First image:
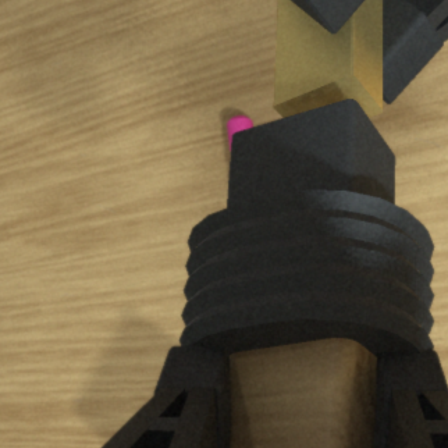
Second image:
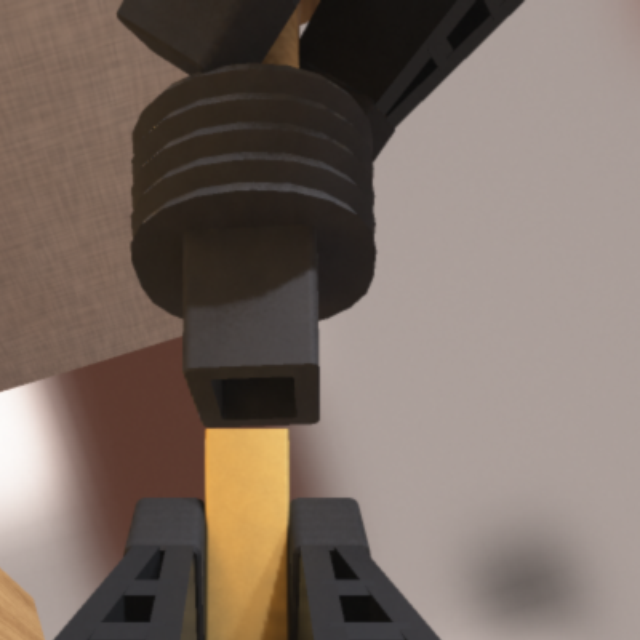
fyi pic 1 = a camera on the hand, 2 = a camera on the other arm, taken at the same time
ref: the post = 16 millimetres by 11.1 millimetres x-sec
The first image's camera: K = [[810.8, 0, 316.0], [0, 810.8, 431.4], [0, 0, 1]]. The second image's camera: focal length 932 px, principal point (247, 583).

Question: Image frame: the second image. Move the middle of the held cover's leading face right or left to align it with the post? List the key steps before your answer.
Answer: Leading end at (256, 399), post at (247, 446)
Gap along the axis ≈ 7.4 mm
Pushed straight on, it lands at (256, 449)
Its miss has a component of 8.9 px right
Scale that way ≈ 7.1 px/mm
Offset = 8.9 / 7.1 = 1.3 mm
So: Left
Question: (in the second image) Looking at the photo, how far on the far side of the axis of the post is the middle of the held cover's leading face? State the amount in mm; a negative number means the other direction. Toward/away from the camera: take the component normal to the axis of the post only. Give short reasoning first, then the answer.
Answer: The second image: leading end at (256, 399), post at (247, 446)
The first image: leading end at (314, 145), post at (328, 109)
Let g be the gap along the axis, d the offset away from the second image's camera, and s the offset to the right in the second image
s ≈ 1.3 mm
In the second image it looks 6.6 mm out along the axis: 0.96 g - 0.28 d = 6.6
In the first image it looks -2.2 mm across the axis (right is positive): -0.86 d - 0.52 s = -2.2
Solving: g = 7.4 mm, d = 1.8 mm
So: 1.8
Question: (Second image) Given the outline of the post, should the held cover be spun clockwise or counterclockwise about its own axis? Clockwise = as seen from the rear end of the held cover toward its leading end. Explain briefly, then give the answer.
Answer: Across its leading end, its midline runs from (192, 402) to (319, 397)
Matched to the post, that would run from (192, 400) to (319, 399)
So it's rolled about 4° clockwise
So: Counterclockwise
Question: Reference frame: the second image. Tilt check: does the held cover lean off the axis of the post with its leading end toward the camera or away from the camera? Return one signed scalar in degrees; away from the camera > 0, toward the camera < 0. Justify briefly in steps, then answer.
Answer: Leading end at (256, 399)
30 mm back along its center line: (254, 207)
If it were straight, that would be at (255, 203)
The difference has a component of 3.2 px away from the camera
At about 3.66 px/mm, that's 3.2 / 3.66 = 0.9 mm
Its rear end leans asin(0.9 / 30) = 2° that way, so its leading end points toward the camera
So: -2
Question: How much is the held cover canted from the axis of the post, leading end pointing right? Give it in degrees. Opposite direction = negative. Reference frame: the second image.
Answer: 0
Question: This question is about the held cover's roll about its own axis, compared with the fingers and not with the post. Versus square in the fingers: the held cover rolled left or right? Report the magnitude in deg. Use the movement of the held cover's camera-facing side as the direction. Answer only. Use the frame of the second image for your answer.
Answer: Right, 28°
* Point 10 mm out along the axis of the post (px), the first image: (327, 159)
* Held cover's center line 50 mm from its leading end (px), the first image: (302, 428)
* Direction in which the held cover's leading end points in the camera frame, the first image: [0.04, -0.97, 0.25]
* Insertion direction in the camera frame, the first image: [0.02, -0.96, 0.27]
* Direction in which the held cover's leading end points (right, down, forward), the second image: [0.01, 0.99, -0.17]
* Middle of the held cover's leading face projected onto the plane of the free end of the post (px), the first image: (315, 108)
